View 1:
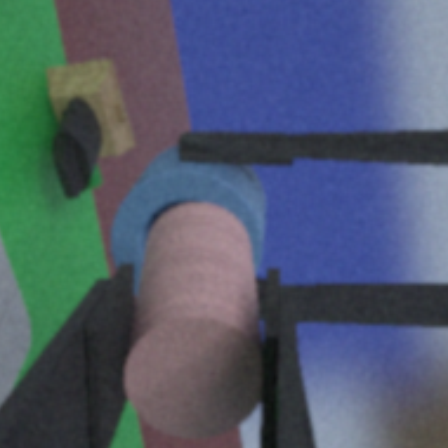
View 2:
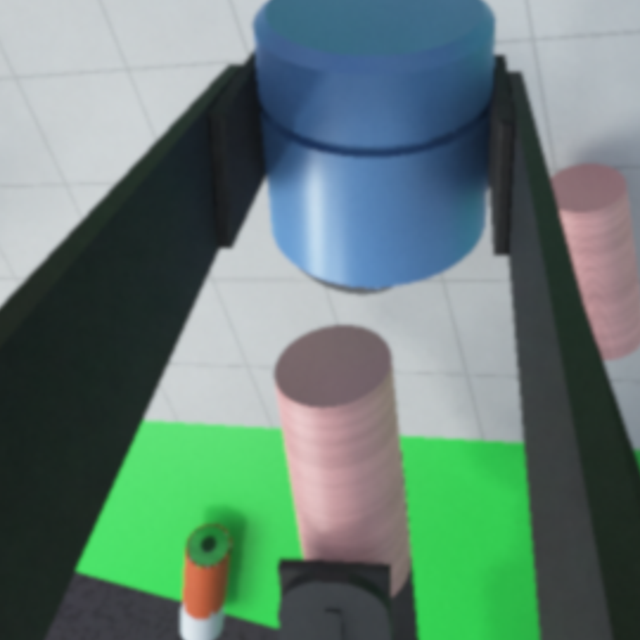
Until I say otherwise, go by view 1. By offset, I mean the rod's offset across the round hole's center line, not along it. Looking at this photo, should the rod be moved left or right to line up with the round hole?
It should be moved left.
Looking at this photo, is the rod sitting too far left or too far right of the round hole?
It's sitting too far right.
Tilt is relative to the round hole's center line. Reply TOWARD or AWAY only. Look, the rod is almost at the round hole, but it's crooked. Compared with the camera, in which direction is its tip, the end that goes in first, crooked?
TOWARD
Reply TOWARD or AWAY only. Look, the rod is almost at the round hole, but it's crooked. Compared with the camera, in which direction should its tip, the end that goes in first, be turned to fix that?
AWAY
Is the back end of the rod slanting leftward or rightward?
It slants rightward.
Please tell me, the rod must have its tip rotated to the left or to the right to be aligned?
To the right.
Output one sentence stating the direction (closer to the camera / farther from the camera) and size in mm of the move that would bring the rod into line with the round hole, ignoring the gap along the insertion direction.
Move it 9.7 mm farther from the camera.
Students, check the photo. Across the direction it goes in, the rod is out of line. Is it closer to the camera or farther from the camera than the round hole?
Closer
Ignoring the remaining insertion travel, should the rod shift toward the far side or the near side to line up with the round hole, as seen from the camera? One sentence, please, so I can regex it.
It should shift toward the far side.
